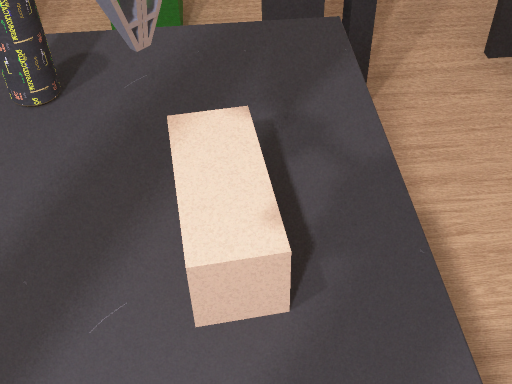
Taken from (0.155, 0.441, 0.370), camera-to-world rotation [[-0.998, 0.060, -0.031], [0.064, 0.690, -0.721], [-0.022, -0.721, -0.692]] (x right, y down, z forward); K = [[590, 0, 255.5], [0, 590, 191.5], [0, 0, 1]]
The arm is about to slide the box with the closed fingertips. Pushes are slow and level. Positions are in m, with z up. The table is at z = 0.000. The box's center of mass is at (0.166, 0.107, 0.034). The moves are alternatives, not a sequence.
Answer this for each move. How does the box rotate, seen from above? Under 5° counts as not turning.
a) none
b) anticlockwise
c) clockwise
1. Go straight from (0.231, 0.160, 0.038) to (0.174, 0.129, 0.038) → b
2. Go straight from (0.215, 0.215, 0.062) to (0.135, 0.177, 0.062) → b
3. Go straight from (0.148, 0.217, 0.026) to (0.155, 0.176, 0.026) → a
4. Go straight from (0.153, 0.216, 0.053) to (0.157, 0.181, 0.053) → a
